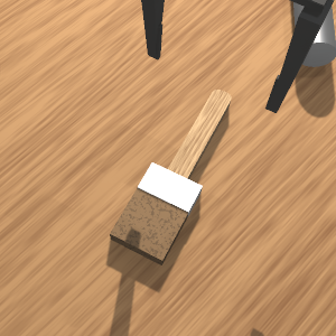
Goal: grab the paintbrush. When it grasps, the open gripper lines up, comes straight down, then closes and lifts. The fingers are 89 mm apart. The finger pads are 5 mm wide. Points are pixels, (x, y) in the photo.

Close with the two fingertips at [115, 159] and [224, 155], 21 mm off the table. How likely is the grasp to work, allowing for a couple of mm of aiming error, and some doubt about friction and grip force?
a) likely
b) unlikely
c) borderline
b
